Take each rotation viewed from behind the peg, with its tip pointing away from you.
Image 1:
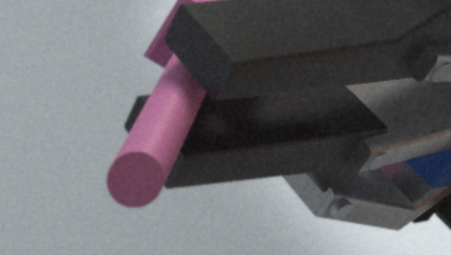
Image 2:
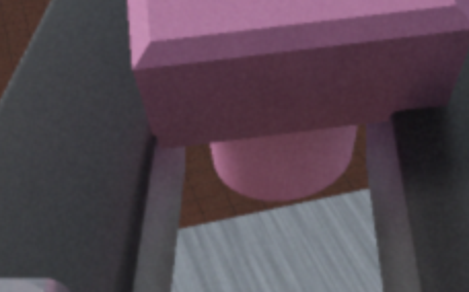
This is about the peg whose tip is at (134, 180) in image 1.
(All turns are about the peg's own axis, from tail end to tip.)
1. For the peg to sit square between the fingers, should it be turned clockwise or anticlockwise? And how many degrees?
clockwise, 6 degrees
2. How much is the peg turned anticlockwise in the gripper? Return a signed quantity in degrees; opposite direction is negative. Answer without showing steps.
6
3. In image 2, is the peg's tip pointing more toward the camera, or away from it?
away
